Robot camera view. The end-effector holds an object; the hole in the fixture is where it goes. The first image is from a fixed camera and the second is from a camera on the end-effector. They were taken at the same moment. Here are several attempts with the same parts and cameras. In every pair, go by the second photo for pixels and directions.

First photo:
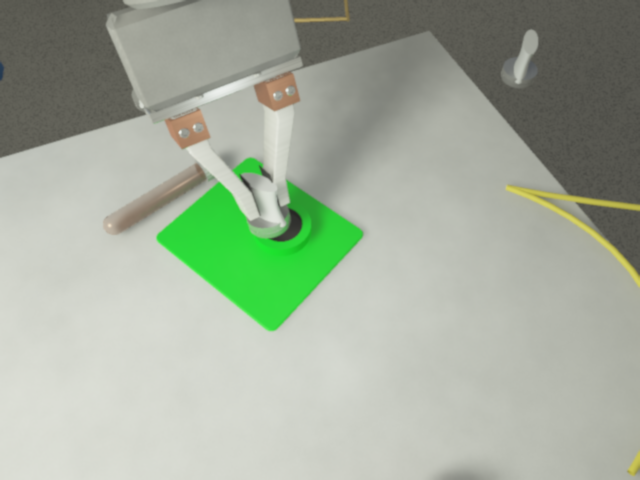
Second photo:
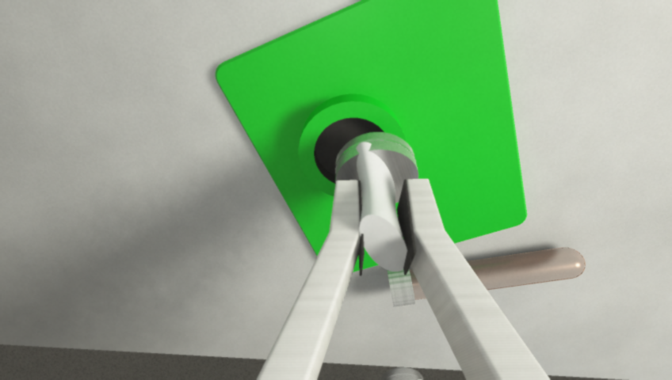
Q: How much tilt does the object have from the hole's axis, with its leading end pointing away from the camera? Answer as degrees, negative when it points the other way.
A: -15
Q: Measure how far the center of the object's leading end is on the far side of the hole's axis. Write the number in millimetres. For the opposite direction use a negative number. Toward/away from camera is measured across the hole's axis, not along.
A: 2
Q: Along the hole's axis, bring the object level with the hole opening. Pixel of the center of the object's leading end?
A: [373, 155]
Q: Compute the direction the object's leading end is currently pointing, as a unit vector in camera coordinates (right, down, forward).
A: [-0.01, -0.73, 0.68]

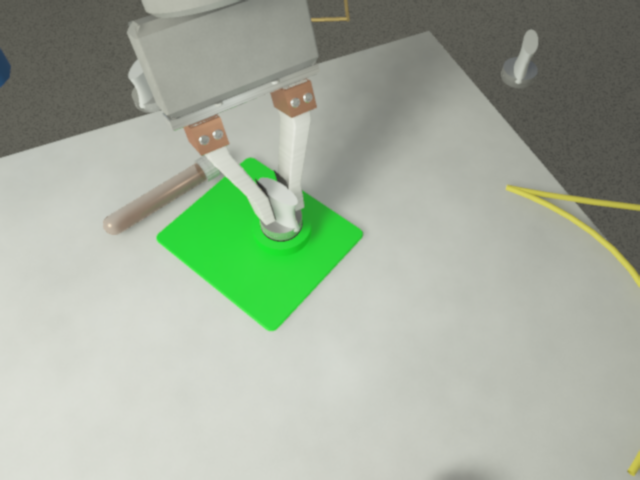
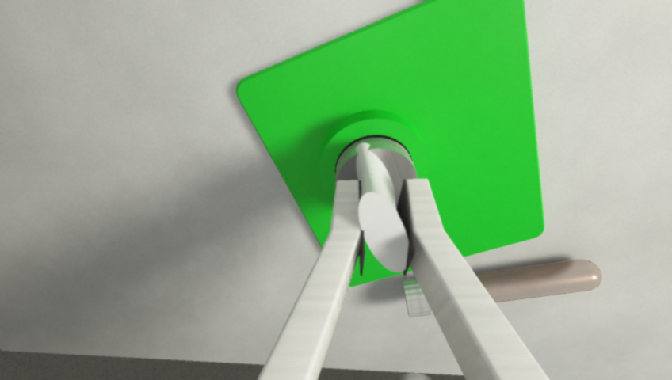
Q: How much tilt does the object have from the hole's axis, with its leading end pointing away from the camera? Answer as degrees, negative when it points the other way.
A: 0
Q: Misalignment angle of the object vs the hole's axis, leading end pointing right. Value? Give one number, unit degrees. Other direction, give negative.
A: 0
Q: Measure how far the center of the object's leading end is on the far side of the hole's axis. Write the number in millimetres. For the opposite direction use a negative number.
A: 0
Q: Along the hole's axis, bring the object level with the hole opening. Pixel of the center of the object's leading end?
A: [373, 170]
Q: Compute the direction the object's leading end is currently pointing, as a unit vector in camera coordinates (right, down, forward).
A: [0.00, -0.55, 0.84]

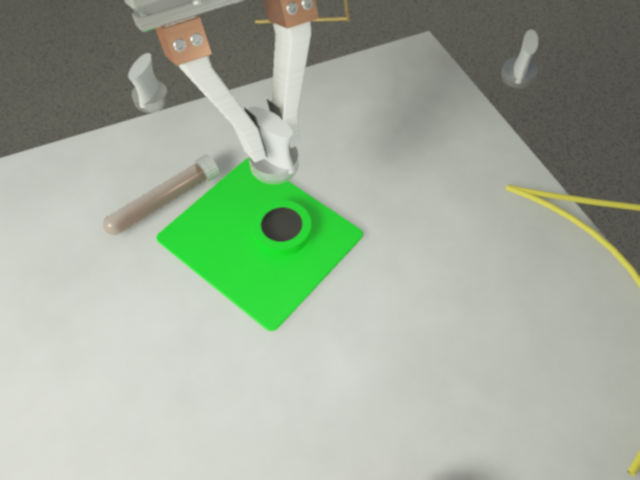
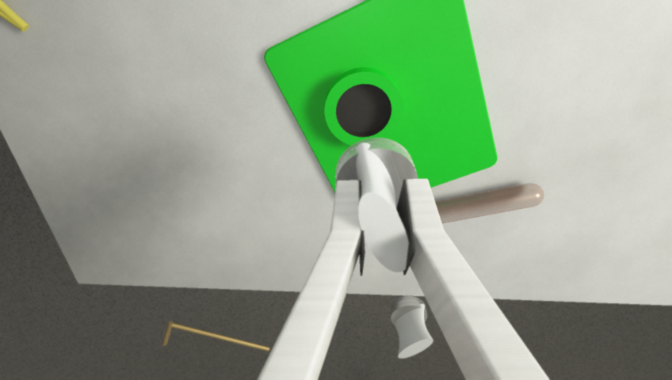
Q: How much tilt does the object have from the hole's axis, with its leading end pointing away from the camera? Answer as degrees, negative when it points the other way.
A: 0
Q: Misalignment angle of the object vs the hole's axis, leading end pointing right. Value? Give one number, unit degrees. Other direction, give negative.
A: 0
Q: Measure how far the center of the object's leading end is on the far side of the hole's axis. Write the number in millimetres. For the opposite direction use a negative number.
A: 0
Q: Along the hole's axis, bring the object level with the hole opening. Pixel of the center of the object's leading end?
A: [363, 111]
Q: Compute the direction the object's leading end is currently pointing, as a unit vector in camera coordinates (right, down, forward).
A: [0.01, -0.55, 0.84]

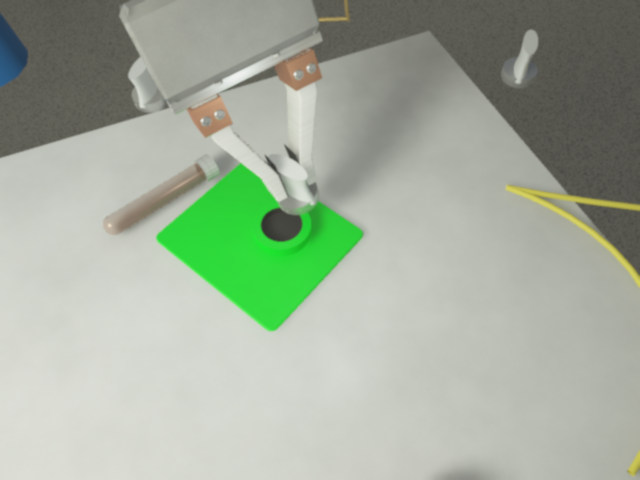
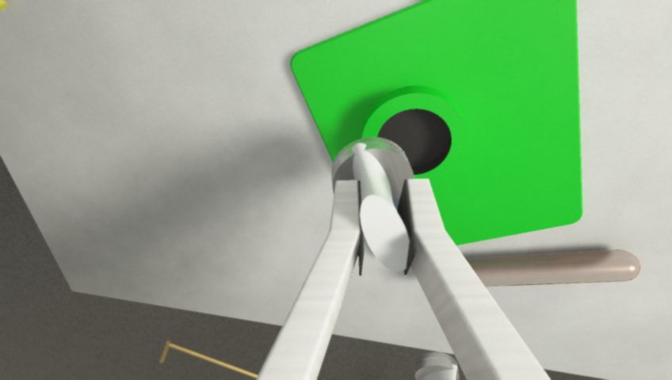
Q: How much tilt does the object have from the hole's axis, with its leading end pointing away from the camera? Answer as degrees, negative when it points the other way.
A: -1
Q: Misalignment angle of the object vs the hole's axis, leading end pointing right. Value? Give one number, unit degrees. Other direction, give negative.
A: -10
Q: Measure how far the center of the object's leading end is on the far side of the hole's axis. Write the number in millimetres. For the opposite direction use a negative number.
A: 3
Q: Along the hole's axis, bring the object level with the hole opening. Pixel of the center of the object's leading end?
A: [371, 151]
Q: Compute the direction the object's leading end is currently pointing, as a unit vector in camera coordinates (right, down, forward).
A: [-0.06, -0.57, 0.82]
